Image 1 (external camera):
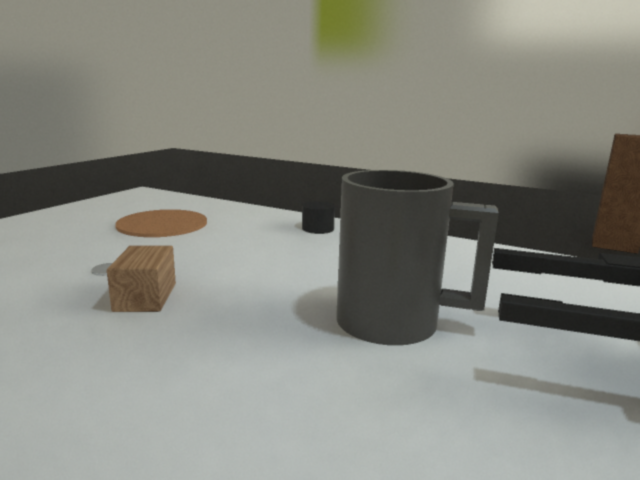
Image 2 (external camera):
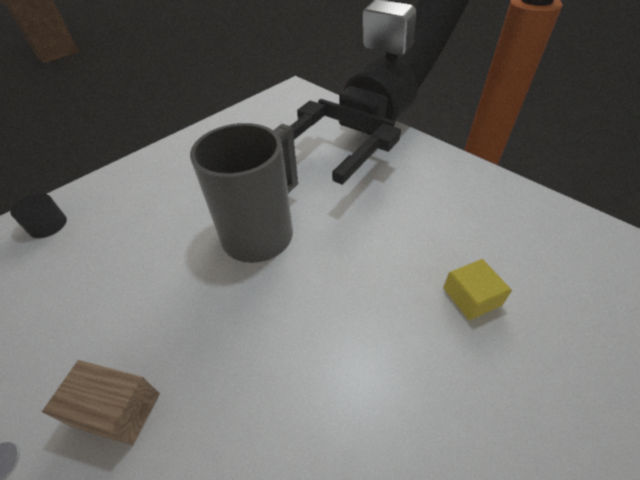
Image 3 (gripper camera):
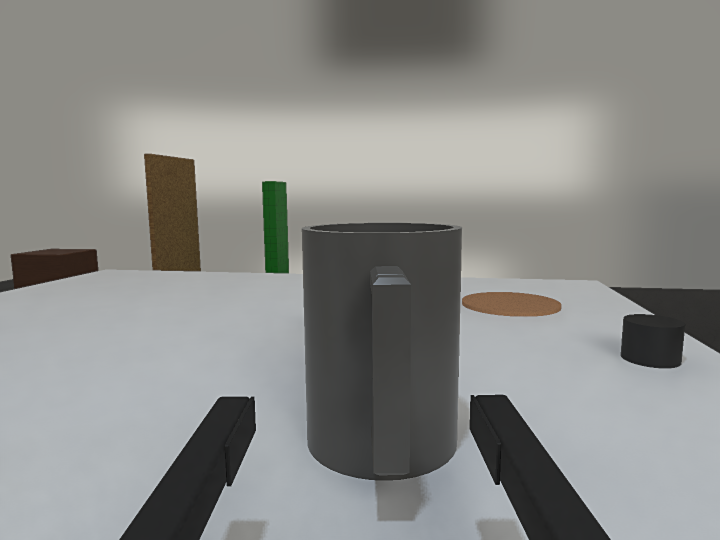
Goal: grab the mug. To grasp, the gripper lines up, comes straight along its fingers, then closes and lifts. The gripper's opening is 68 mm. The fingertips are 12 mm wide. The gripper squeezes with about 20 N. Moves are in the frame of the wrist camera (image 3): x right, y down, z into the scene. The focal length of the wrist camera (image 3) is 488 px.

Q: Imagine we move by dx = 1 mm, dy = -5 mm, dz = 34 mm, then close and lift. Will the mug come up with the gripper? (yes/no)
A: yes

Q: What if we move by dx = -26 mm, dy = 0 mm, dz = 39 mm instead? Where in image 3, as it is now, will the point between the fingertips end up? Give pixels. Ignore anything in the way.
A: (297, 384)

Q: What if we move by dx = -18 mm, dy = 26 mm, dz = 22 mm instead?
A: (313, 465)

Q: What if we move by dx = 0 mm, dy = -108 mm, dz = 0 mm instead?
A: (362, 71)

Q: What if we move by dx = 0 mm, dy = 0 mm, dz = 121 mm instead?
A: (361, 350)

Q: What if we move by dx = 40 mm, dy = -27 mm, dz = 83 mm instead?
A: (442, 308)

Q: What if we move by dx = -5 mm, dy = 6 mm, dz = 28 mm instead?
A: (349, 407)

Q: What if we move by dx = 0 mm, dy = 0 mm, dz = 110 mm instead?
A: (361, 353)

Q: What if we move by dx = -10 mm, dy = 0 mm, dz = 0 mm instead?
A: (331, 412)
